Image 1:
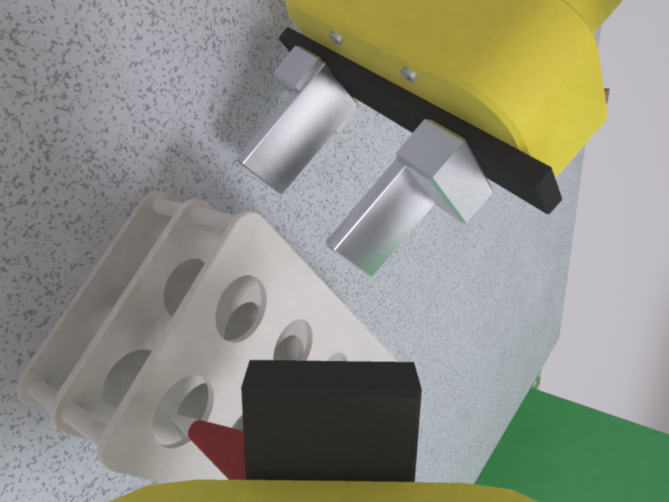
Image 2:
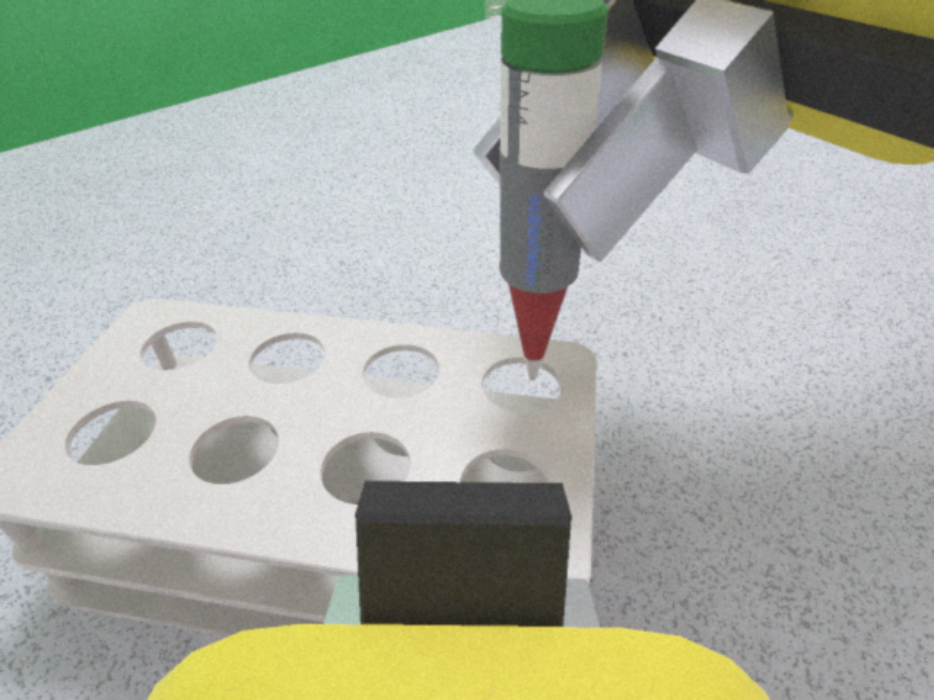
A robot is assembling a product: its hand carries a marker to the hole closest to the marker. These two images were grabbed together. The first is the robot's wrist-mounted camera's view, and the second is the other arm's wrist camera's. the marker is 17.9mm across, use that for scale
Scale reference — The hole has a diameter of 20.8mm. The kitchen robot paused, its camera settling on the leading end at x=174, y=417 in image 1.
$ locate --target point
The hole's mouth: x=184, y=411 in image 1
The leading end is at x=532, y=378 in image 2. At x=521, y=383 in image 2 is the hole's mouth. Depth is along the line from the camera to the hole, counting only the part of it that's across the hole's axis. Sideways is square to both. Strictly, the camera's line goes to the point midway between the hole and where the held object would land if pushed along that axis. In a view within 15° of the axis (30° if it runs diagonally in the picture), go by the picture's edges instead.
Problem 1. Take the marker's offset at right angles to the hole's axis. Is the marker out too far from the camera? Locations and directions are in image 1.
No

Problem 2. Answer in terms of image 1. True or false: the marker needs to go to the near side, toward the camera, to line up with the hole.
False

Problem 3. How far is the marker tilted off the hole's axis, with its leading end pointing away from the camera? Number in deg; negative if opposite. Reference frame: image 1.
-1

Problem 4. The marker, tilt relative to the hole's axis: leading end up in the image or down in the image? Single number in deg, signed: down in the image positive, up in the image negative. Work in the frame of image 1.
+1

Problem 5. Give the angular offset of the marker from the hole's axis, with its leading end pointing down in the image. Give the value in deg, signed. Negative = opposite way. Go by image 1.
+1
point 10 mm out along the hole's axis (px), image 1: x=208, y=425
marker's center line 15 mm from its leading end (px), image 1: x=211, y=439
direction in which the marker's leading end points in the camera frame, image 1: [-0.81, -0.19, 0.55]
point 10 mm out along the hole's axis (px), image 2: x=523, y=355
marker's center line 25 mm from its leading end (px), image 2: x=536, y=304
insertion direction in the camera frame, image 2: [0.01, 0.74, 0.67]
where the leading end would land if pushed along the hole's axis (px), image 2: x=532, y=378
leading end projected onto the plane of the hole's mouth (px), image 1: x=174, y=417

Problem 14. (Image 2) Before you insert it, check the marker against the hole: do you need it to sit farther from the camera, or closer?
Closer

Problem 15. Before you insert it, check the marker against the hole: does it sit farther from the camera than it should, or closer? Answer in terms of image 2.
Farther
